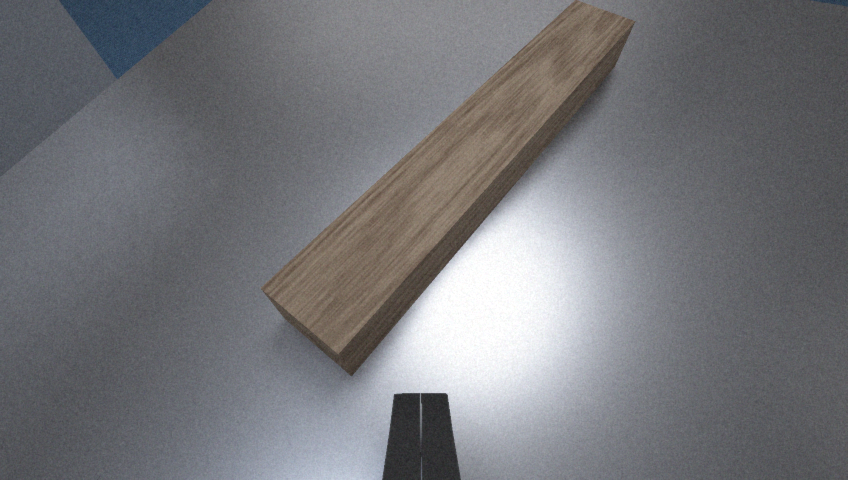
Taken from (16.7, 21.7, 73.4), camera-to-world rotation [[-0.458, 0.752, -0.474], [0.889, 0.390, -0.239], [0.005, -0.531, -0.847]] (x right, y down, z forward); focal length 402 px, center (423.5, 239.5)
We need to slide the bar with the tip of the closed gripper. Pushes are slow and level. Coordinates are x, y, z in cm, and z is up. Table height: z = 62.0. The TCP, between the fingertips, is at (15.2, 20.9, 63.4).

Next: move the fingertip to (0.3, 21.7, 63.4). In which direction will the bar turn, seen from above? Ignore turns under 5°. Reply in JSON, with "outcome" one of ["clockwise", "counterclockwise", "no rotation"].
{"outcome": "no rotation"}
